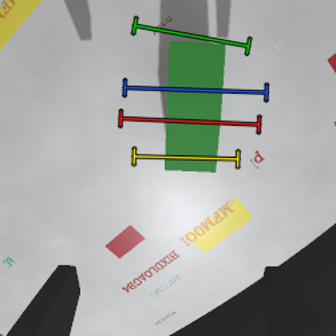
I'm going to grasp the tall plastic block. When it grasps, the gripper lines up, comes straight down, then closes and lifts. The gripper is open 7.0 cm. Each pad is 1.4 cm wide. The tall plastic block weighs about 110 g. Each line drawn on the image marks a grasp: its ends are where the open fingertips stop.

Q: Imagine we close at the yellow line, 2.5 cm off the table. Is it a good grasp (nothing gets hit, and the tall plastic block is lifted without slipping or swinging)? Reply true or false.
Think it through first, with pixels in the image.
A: Open fingertips: (134, 156) and (238, 159)
Way in: clear.
The fingers overlap it by 4.4 cm from their tips.
Width at the pads: 2.7 cm
Once gripped, the pads press on it head-on.
Weight: about 110 g
Center of mass: (190, 99), 3.4 cm horizontally from the middle of where it's gripped
The pads can hold that.
Answer: true
